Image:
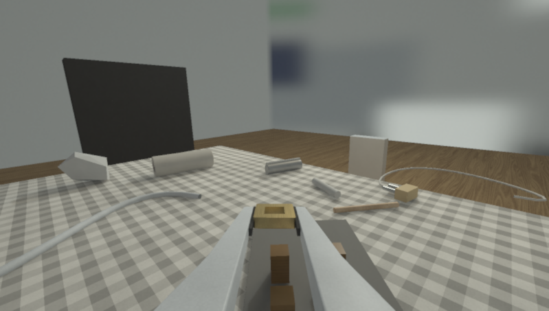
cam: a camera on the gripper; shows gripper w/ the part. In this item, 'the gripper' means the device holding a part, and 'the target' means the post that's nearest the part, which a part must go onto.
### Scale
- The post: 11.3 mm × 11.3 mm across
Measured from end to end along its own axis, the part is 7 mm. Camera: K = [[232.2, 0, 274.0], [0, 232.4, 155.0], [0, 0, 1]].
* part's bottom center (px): (274,220)
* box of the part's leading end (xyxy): [253, 213, 295, 229]
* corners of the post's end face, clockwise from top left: (270,244), (287,244), (289,255), (270,256)
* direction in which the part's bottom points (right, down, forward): [-0.01, 0.99, 0.12]
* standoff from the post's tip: 19.6 mm
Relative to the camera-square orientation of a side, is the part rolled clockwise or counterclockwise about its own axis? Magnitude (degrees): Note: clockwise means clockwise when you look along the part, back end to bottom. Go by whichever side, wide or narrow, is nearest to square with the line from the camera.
0°
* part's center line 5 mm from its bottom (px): (274,212)
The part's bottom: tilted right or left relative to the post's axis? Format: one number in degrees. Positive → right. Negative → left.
-2
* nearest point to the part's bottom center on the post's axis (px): (278,221)
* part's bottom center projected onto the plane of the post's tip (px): (275,249)
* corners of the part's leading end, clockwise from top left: (256,213), (292,213), (295,229), (253,228)
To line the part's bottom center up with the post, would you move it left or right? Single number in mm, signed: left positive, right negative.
-2.7
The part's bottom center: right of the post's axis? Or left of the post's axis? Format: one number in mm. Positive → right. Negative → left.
-2.7
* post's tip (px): (279,249)
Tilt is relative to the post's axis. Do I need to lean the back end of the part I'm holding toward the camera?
Yes.
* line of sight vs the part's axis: 67°
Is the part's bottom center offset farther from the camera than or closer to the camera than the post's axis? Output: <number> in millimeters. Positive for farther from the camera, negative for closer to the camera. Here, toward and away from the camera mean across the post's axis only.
1.0
